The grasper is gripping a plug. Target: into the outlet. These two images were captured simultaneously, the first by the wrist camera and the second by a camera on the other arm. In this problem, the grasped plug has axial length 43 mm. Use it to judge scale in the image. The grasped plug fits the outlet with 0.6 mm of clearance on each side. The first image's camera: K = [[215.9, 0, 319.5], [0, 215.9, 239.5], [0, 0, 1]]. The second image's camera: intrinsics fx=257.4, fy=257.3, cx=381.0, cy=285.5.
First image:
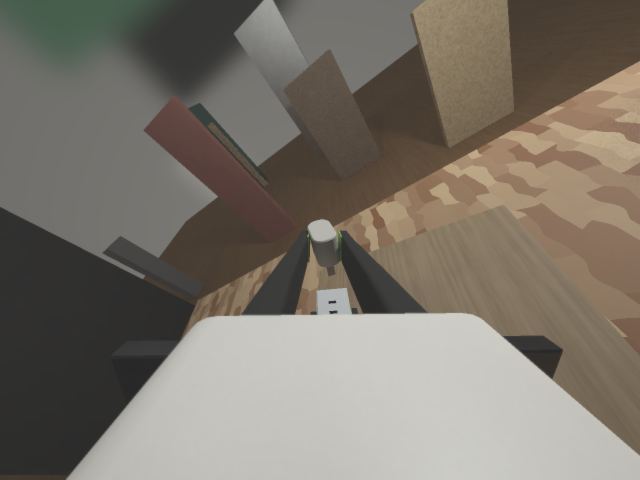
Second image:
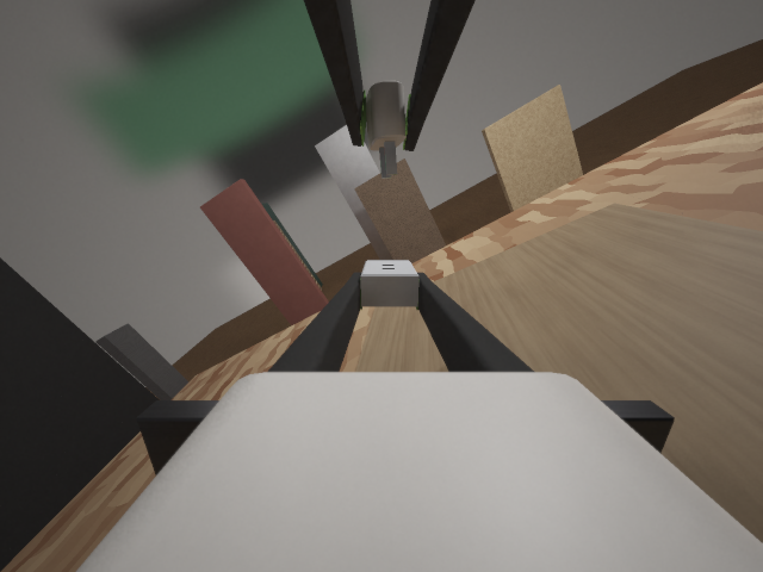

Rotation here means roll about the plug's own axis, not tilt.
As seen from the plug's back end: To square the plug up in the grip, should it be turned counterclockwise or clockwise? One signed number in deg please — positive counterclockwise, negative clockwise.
-14.2
